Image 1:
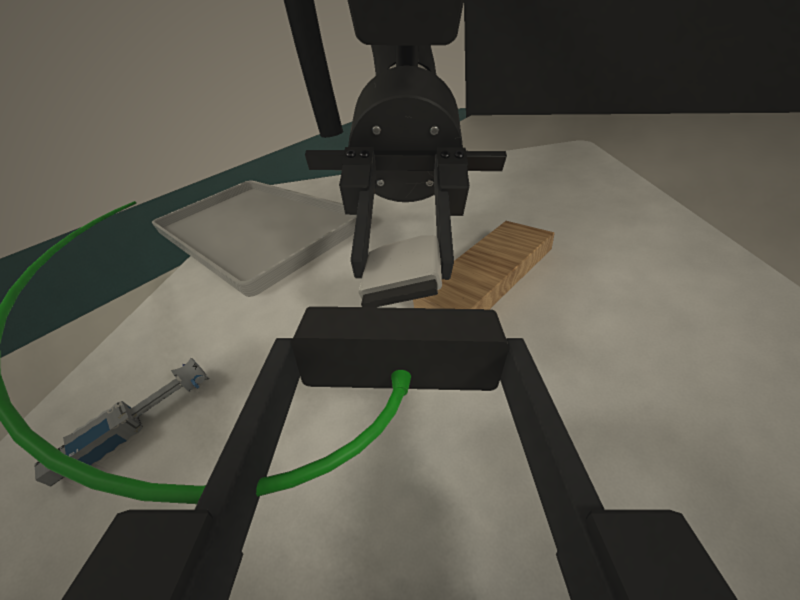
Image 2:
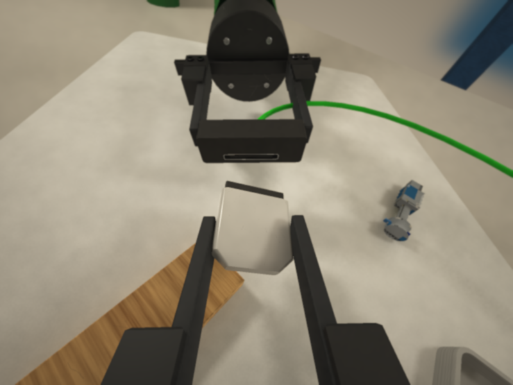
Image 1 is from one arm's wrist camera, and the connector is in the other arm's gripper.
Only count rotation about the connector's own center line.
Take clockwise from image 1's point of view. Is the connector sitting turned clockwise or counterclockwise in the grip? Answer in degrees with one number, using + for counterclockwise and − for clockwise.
18
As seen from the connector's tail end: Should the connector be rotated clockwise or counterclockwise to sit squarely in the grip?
Counterclockwise
